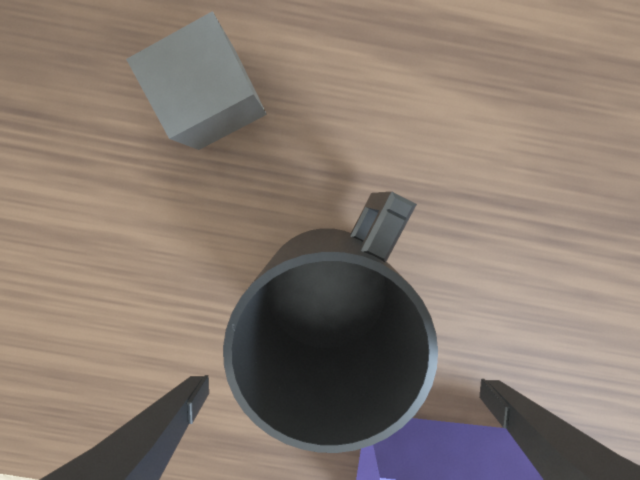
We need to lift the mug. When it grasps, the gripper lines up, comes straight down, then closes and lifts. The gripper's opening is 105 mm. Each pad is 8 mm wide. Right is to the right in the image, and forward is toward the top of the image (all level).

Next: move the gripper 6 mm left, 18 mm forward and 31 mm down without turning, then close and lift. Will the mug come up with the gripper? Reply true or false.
true

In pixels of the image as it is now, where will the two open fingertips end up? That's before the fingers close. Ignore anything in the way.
(219, 310) and (437, 313)

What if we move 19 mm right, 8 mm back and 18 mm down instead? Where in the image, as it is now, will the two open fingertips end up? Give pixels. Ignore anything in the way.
(266, 376) and (499, 379)

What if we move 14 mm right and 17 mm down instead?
(254, 360) and (491, 363)

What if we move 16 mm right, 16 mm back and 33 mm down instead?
(266, 372) and (474, 375)

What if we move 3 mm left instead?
(200, 383) and (470, 387)

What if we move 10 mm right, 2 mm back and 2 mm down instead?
(235, 386) and (501, 390)

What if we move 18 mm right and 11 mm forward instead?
(255, 357) and (529, 361)

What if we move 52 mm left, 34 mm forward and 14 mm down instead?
(93, 287) and (342, 290)
